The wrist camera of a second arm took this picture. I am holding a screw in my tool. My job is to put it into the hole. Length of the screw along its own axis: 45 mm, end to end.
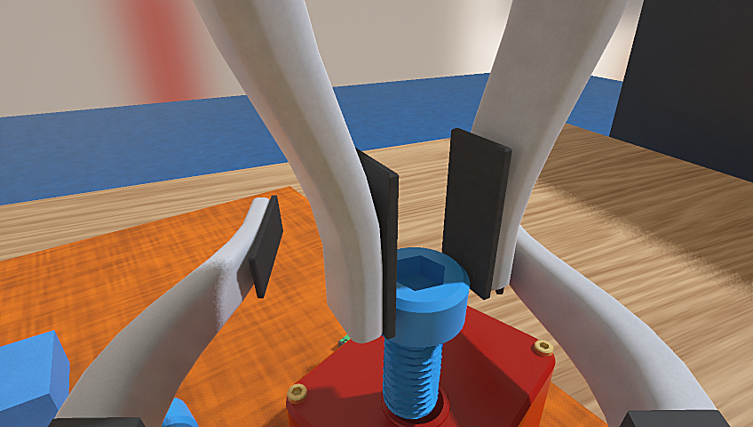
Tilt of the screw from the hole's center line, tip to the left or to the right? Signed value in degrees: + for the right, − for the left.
-0.9
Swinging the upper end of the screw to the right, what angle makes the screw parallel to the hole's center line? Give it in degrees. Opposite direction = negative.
-0.9
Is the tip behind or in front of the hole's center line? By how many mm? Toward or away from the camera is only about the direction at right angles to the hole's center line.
3.3 mm in front
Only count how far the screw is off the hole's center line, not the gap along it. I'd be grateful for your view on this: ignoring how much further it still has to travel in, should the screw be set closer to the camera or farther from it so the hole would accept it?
farther
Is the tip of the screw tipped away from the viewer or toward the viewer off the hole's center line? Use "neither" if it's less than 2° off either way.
neither
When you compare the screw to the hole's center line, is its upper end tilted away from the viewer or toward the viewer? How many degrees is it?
1.5° toward
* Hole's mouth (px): (415, 398)
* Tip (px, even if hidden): (409, 396)
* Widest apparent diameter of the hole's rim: 57 px
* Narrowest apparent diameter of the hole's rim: 47 px
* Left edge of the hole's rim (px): (387, 396)
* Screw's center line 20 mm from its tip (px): (412, 346)
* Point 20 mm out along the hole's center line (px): (418, 349)
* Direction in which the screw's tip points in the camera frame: [0.00, 0.87, 0.49]
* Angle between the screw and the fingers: 1.6°
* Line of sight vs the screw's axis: 38.0°
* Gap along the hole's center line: 4.9 mm
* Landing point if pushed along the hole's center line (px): (409, 407)
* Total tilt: 1.7°
